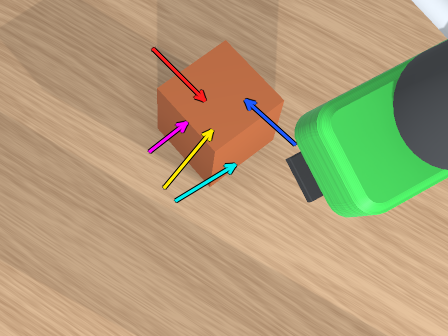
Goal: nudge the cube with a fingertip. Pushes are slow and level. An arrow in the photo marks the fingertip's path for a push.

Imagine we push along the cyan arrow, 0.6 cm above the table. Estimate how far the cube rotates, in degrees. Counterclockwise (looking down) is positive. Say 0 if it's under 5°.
29
